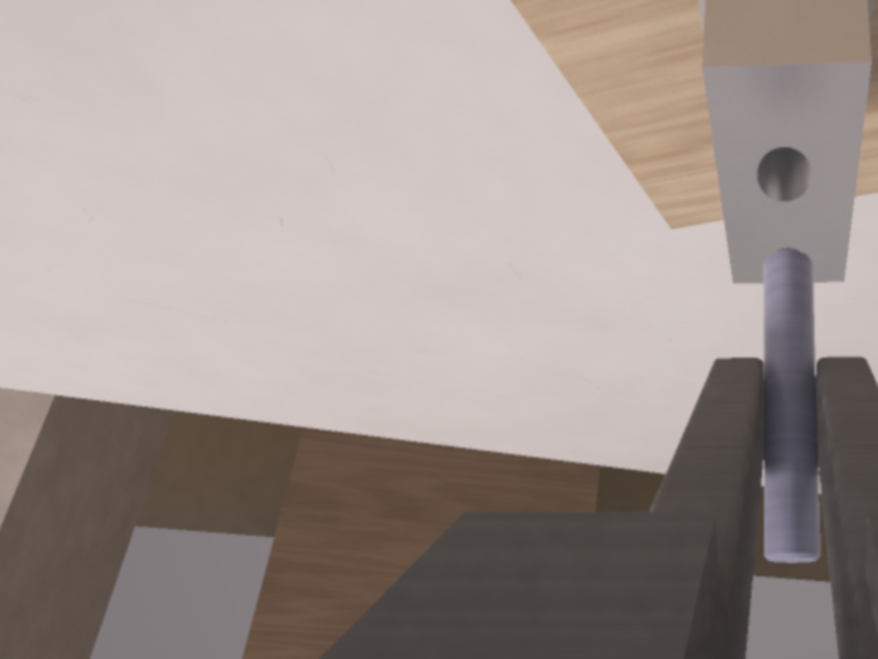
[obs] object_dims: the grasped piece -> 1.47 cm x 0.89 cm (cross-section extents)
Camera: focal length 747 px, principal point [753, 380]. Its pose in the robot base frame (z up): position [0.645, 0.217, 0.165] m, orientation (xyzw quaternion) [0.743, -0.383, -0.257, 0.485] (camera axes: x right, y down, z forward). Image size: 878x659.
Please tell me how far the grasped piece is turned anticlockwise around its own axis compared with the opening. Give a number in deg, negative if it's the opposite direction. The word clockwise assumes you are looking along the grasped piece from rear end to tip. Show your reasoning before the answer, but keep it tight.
Across its tip, its midline runs from [766, 265] to [809, 264]
Matched to the opening, that would run from [766, 265] to [809, 264]
So it's rolled about 0°
So: 0
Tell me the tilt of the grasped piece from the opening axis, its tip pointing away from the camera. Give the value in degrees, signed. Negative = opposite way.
-7
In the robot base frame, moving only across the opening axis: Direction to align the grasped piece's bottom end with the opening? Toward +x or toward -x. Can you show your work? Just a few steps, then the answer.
Move to the right ≈ -0.6 mm, along [0.61, -0.79, 0.00]
Move further from the camera ≈ 3.4 mm, along [-0.79, -0.61, 0.00]
x: -0.6 × 0.61 + 3.4 × -0.79 = -3.1 mm
So: -x
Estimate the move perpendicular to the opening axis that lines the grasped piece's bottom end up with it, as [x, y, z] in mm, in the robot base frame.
[-3.1, -1.6, 0.0]
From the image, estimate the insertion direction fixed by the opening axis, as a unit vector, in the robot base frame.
[0.00, 0.00, -1.00]
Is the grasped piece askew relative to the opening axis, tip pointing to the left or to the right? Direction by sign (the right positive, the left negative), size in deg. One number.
0
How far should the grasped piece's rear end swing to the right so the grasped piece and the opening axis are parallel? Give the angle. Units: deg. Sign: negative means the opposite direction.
0
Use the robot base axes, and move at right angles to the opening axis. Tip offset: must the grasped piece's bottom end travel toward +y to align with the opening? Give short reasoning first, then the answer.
Move to the right ≈ -0.6 mm, along [0.61, -0.79, 0.00]
Move further from the camera ≈ 3.4 mm, along [-0.79, -0.61, 0.00]
y: -0.6 × -0.79 + 3.4 × -0.61 = -1.6 mm
So: No
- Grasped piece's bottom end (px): [788, 264]
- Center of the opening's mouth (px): [784, 175]
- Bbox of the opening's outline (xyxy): [756, 147, 811, 201]
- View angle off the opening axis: 51°
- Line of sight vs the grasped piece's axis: 65°
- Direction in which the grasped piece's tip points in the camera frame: [0.00, -0.96, 0.29]
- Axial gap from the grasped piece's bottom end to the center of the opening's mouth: 22.4 mm
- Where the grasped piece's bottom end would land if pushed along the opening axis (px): [787, 164]
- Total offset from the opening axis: 3.4 mm
